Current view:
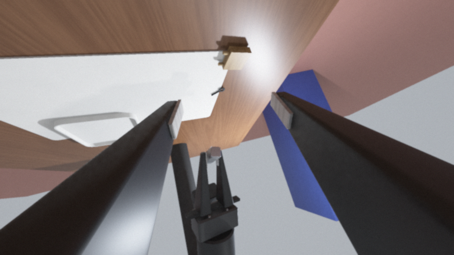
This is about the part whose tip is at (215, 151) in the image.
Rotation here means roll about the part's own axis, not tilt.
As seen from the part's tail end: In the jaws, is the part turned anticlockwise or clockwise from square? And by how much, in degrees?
12° anticlockwise
